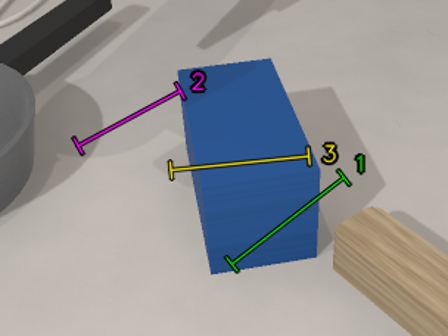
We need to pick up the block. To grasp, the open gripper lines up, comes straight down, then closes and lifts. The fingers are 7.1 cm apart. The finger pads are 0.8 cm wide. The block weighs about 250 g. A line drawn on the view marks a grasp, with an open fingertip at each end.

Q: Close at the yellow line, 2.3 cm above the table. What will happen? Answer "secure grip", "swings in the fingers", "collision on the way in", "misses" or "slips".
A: secure grip
